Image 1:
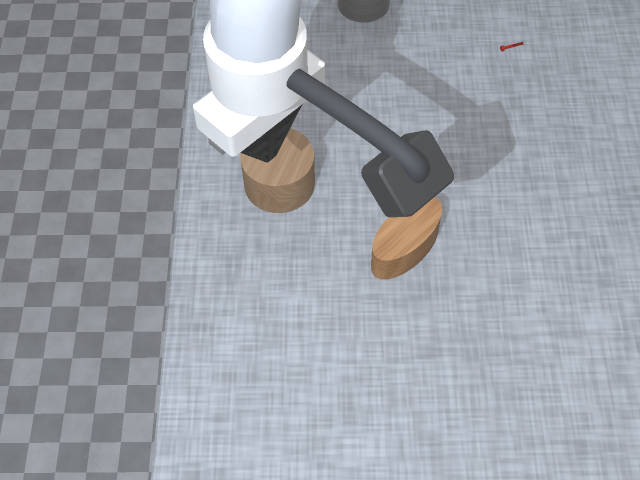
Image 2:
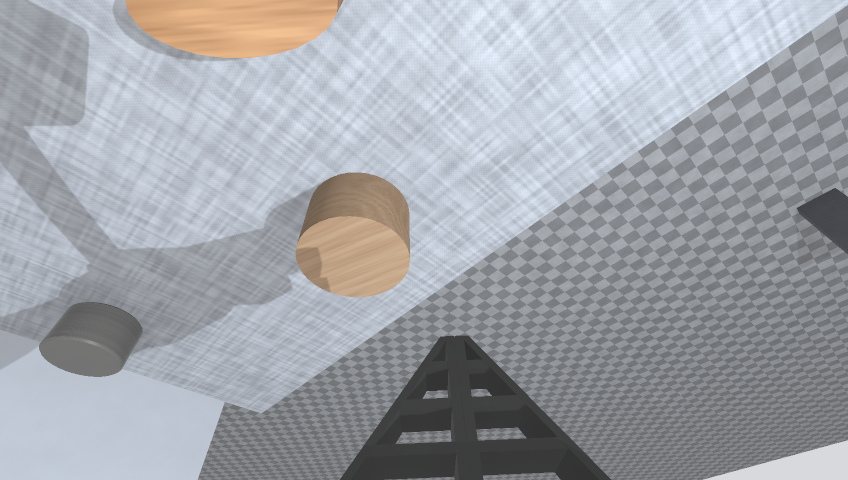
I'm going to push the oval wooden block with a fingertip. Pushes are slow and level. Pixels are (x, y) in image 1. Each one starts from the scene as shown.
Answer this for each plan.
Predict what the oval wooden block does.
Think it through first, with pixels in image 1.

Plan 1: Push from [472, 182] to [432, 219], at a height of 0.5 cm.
Center of mass: [406, 237]
The line of the push goes through the center of mass.
That leaves almost no lever to turn it.
Answer: It slides along with almost no turn.

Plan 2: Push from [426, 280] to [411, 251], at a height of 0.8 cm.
Center of mass: [406, 237]
Looking along the push, its line passes 0.1 cm right of the center of mass.
That leaves almost no lever to turn it.
Answer: It slides along with almost no turn.

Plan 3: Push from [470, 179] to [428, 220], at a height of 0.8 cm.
Center of mass: [406, 237]
The line of the push goes through the center of mass.
That leaves almost no lever to turn it.
Answer: It slides along with almost no turn.
